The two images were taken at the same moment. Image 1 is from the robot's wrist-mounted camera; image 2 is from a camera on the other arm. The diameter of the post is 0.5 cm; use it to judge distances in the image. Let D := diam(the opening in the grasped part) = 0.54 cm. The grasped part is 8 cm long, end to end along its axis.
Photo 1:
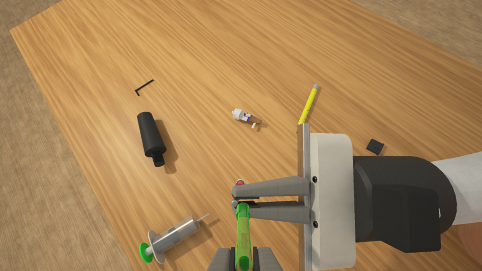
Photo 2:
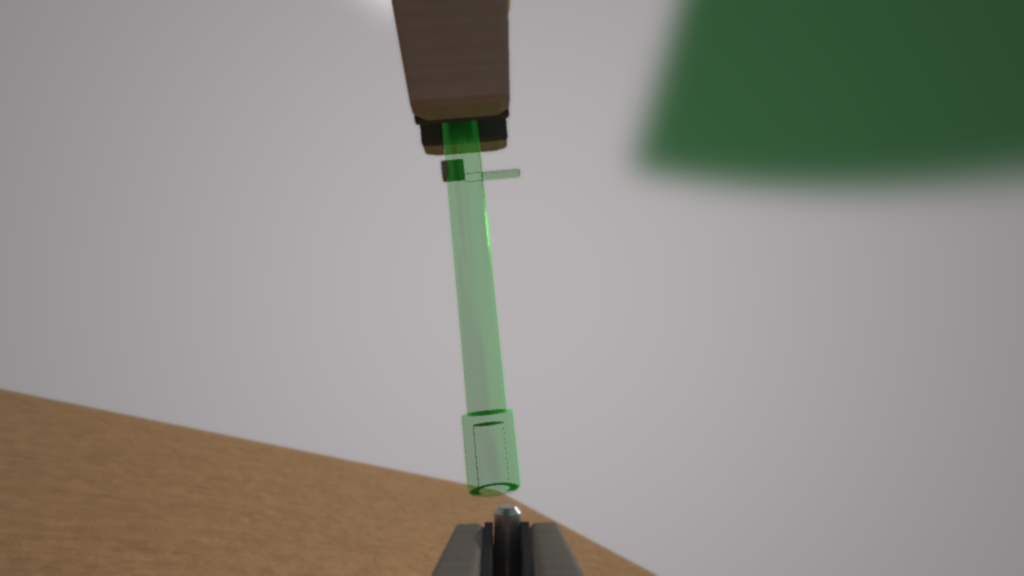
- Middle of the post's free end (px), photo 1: (234,203)
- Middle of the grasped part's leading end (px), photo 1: (243,208)
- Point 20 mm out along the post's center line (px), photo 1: (232,211)
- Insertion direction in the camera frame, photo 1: [0.04, 0.09, 1.00]
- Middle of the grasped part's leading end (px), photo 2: (494,489)
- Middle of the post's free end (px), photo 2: (507,506)
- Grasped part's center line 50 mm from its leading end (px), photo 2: (468,214)
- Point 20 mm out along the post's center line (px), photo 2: (507,395)
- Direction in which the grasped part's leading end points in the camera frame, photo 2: [0.11, 0.98, -0.16]
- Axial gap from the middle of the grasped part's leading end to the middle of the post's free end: 4 mm
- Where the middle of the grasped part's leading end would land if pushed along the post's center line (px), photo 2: (494,516)
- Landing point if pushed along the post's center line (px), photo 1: (243,207)
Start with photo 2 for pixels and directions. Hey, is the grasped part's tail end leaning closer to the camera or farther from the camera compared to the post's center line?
Closer
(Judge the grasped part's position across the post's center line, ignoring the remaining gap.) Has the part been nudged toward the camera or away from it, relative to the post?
Toward it
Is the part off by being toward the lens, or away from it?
Toward the lens, 6 mm.
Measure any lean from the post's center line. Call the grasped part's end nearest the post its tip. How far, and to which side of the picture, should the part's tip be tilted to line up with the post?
6° to the left
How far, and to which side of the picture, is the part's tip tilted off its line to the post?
6° to the right
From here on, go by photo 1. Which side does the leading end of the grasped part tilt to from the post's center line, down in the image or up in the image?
Up
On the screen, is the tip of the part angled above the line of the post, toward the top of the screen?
Yes
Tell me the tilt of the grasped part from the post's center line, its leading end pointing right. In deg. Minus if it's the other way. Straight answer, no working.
-2
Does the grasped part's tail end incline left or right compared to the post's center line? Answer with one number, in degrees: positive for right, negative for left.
2
